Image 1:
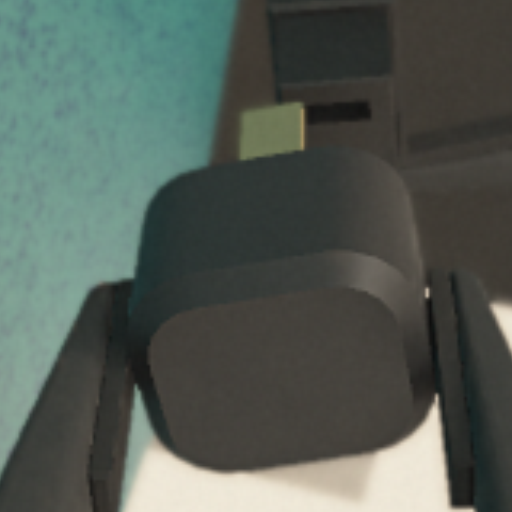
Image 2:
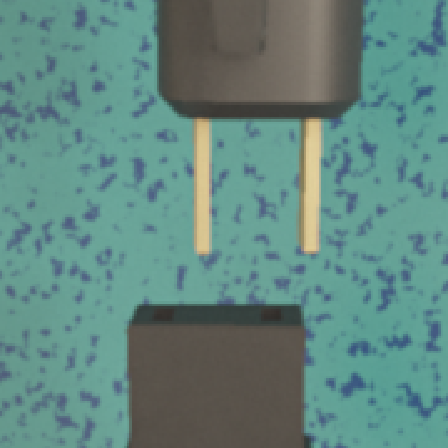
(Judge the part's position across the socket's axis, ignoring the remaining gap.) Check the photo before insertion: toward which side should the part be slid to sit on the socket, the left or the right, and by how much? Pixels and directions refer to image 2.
The left, 4.4 mm
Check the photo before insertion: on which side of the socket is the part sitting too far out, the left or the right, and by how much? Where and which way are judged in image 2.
The right, 4.4 mm
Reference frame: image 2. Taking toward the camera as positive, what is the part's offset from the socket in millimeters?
-5.7 mm
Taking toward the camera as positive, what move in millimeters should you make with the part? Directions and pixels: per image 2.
5.7 mm
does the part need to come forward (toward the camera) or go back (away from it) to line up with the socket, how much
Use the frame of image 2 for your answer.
forward, 5.7 mm
